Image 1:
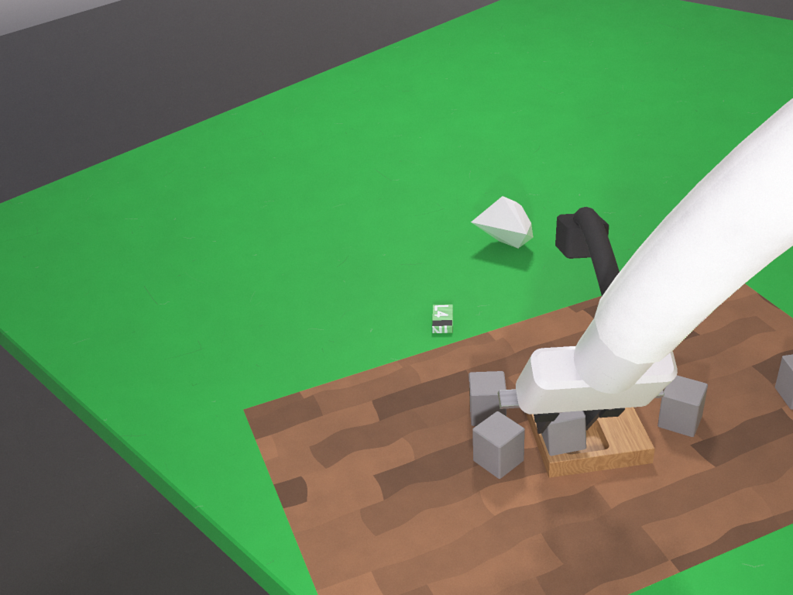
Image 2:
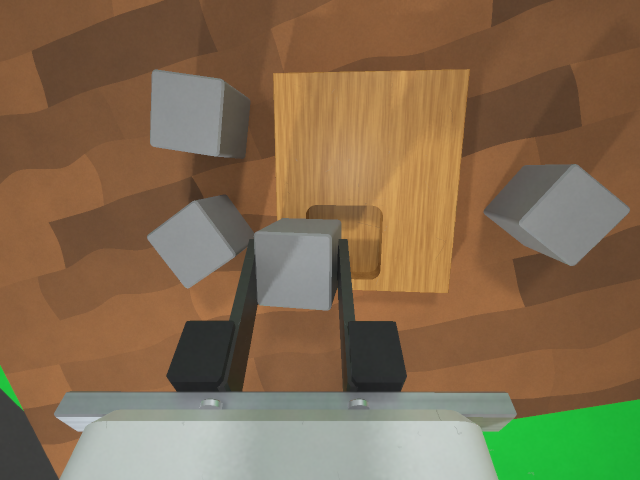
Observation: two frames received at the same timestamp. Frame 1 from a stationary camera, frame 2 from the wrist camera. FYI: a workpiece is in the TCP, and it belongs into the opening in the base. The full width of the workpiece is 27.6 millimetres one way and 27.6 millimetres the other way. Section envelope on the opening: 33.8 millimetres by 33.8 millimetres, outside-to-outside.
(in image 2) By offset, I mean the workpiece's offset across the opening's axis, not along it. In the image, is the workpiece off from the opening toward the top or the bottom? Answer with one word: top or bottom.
bottom

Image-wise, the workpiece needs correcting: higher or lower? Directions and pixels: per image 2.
Higher

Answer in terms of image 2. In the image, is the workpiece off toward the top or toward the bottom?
Bottom

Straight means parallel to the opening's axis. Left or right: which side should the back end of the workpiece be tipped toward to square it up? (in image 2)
Right

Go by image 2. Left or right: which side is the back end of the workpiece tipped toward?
Left

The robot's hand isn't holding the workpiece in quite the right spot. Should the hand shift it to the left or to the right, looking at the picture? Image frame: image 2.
It should shift it to the right.

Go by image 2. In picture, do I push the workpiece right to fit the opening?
Yes
